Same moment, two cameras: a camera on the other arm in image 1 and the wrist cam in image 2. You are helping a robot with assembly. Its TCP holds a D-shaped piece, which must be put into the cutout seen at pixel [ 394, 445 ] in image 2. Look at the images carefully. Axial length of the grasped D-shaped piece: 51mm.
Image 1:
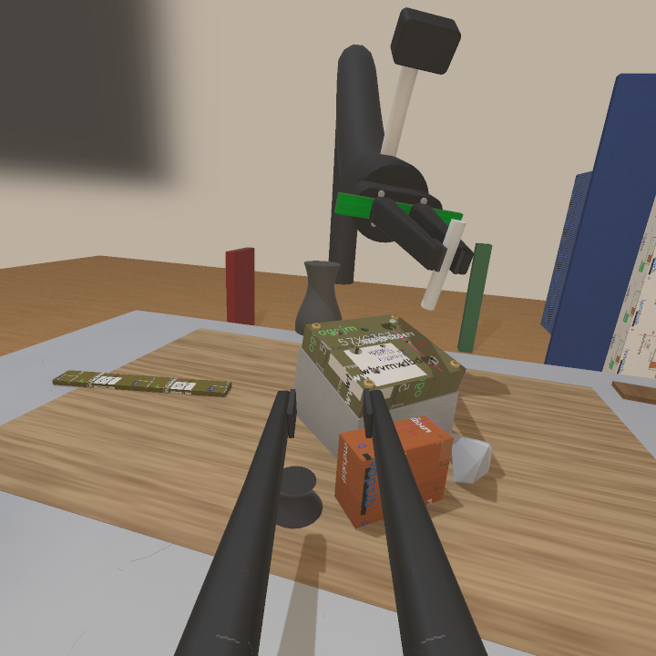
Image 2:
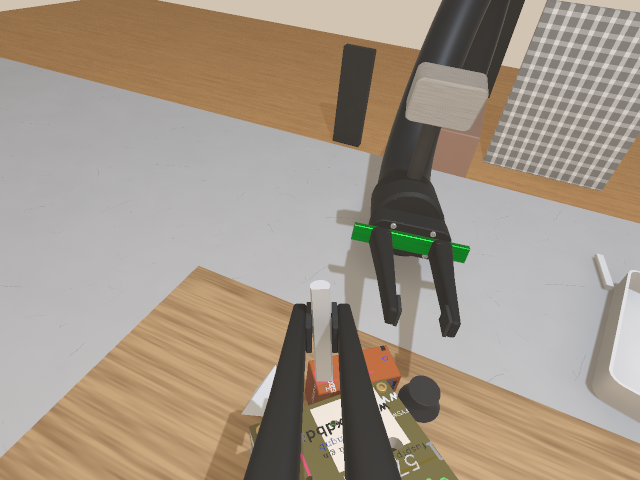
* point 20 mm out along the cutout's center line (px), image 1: (362, 323)
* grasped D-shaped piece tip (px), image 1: (427, 307)
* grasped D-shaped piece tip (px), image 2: (324, 377)
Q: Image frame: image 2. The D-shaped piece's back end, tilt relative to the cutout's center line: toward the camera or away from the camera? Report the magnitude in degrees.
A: toward, 1.5 deg
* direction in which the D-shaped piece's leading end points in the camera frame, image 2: [0.04, 0.88, 0.48]
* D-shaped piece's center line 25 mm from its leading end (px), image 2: (322, 335)
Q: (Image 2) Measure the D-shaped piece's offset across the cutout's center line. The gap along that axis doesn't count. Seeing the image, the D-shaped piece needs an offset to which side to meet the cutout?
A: The right
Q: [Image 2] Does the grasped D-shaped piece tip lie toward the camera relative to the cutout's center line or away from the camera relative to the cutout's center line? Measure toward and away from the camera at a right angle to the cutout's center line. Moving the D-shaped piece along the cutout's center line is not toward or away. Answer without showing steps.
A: away
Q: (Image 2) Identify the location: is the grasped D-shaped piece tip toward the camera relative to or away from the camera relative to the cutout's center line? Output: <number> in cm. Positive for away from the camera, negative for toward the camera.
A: +0.14
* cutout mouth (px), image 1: (355, 350)
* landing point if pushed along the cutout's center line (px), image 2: (323, 432)
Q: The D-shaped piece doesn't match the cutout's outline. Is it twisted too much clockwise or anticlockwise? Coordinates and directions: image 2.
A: clockwise
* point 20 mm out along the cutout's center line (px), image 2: (397, 417)
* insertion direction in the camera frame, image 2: [0.00, 0.89, 0.46]
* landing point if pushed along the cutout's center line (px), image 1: (409, 360)
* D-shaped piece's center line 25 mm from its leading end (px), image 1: (442, 267)
